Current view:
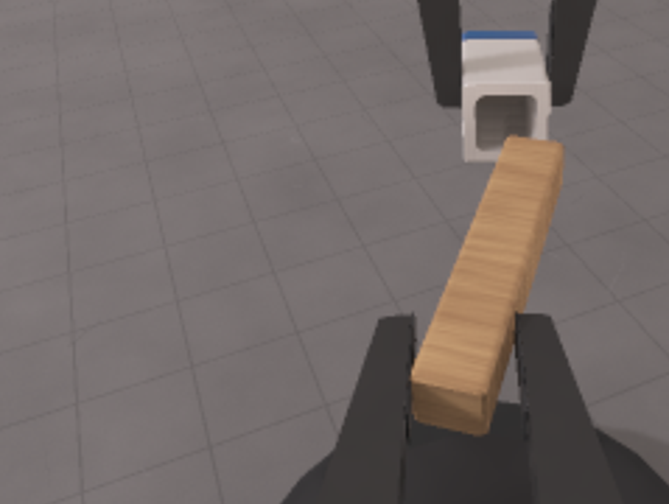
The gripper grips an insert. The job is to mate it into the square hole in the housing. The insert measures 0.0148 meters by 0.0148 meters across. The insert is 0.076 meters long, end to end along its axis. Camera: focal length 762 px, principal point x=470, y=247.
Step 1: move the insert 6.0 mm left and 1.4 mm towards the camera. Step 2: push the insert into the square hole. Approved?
Not yet. Tilt the insert's tail end 18° right and 7° towards the camera, pivoting on its tip. Then make that move, and push it straight in.
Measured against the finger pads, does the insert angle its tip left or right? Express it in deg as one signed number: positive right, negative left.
17
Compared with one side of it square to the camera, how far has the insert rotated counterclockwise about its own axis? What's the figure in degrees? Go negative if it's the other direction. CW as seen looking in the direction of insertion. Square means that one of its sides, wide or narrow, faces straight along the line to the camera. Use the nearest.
14
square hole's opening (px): x=505, y=123
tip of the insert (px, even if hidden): x=535, y=161
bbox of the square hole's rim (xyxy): [475, 94, 537, 151]
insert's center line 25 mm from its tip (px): x=512, y=226
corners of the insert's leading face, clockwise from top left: x=509, y=136, x=562, y=143, x=559, y=185, x=509, y=177
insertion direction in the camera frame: [-0.02, -0.56, 0.82]
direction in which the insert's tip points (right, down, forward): [0.27, -0.68, 0.69]
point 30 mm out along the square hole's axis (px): x=512, y=176
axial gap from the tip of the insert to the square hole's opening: 21.3 mm
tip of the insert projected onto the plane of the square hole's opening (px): x=528, y=124
